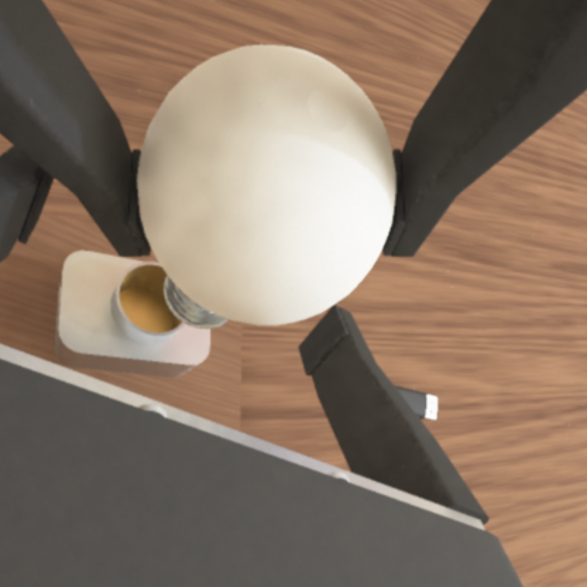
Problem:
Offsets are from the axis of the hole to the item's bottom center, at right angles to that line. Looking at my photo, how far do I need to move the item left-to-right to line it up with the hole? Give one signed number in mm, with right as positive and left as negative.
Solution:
-8.5 mm

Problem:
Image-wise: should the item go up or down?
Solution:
Up

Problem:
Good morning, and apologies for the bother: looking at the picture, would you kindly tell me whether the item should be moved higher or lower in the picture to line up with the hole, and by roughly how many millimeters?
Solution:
Higher, by 7.1 mm

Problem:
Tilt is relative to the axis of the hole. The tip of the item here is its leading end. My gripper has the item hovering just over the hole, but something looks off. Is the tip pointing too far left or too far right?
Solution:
Too far right.

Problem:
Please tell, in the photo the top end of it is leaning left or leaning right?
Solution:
left

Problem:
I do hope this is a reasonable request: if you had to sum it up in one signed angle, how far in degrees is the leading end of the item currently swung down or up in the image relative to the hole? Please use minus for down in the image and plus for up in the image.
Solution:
-2°

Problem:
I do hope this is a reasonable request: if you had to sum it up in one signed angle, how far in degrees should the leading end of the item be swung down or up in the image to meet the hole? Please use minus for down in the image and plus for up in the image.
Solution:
+2°
